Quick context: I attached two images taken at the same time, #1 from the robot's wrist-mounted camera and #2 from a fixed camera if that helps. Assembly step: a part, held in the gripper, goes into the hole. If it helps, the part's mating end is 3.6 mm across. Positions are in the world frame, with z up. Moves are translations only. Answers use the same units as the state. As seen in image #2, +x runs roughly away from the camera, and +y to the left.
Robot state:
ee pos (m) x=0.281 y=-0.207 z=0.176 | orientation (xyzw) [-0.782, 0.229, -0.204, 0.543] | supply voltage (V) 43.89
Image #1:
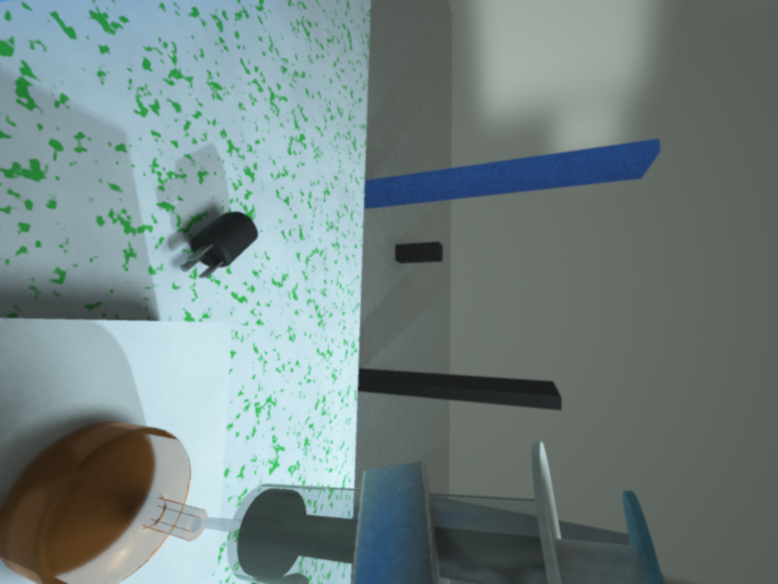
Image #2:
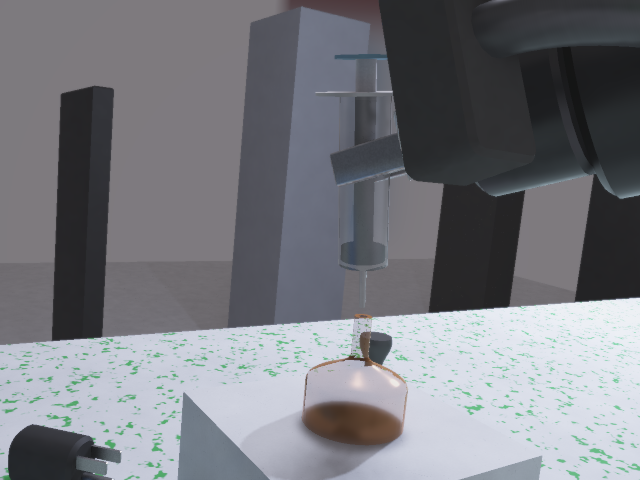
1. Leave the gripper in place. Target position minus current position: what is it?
x=0.000 y=0.000 z=0.000
